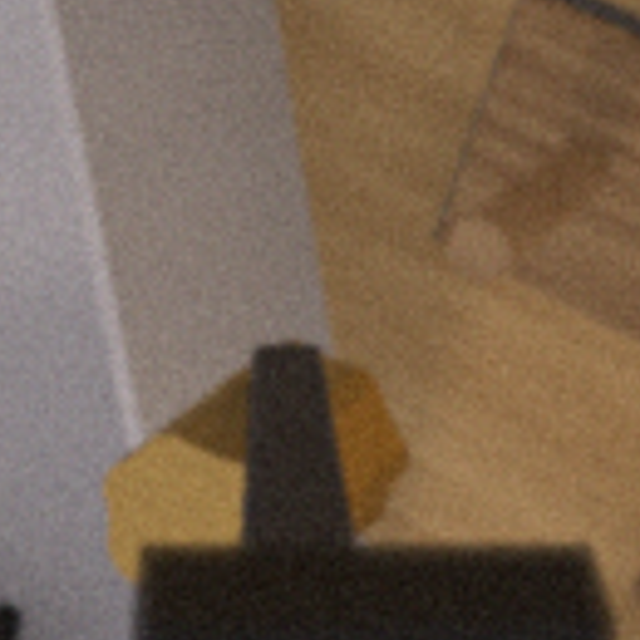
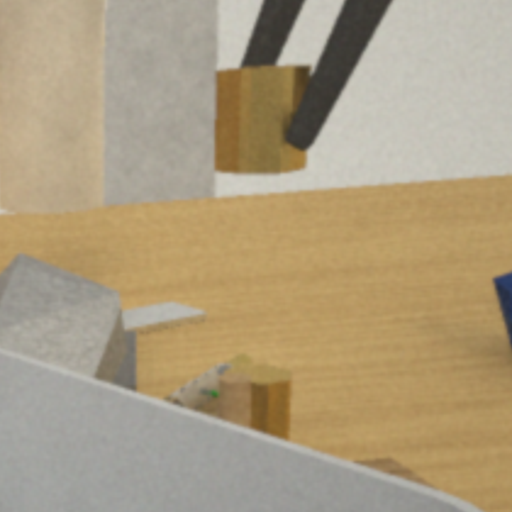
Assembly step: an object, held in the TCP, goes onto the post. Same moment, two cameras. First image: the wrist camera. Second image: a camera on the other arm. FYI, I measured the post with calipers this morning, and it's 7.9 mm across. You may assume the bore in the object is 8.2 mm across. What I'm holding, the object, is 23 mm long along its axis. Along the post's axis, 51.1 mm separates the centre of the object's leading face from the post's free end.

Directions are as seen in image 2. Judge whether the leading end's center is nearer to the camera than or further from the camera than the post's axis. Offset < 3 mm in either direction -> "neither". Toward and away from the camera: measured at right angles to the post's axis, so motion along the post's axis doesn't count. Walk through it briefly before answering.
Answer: Image 2: leading end at (258, 169), post at (234, 377)
Image 1: leading end at (315, 435), post at (478, 251)
Let g be the gap along the axis, d the offset away from image 2's camera, and s the offset to the right in image 2
s ≈ 4.3 mm
In image 2 it looks 49.1 mm out along the axis: 0.95 g + 0.32 d = 49.1
In image 1 it looks 23.6 mm out along the axis: 0.5 g - 0.86 d - 0.04 s = 23.6
Solving: g = 51.0 mm, d = 2.0 mm
=> neither

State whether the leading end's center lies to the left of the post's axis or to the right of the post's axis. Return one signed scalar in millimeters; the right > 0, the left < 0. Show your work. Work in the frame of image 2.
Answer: Leading end at (258, 169), post at (234, 377)
Gap along the axis ≈ 51.1 mm
Pushed straight on, it lands at (253, 375)
Its miss has a component of 18.2 px to the right
Scale that way ≈ 4.27 px/mm
Offset = 18.2 / 4.27 = 4.3 mm
=> 4.3

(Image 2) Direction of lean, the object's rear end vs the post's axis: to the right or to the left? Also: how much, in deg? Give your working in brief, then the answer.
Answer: Leading end at (258, 169)
20 mm back along its center line: (262, 81)
If it were straight, that would be at (261, 81)
The difference has a component of 0.9 px to the right
At about 4.68 px/mm, that's 0.9 / 4.68 = 0.2 mm
Its rear end leans asin(0.2 / 20) = 1° that way, so its leading end points to the left
=> 1° right

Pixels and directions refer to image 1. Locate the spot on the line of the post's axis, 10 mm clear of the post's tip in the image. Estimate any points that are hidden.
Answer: (443, 279)

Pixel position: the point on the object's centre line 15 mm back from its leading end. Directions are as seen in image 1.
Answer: (239, 501)

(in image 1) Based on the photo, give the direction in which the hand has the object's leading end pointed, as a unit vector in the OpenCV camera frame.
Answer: [0.49, -0.39, 0.78]

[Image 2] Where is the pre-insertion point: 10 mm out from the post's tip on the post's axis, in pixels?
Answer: (235, 339)

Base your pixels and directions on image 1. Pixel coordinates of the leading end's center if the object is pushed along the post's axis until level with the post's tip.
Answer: (514, 267)

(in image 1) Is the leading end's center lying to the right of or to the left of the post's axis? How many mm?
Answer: 4.7 mm right
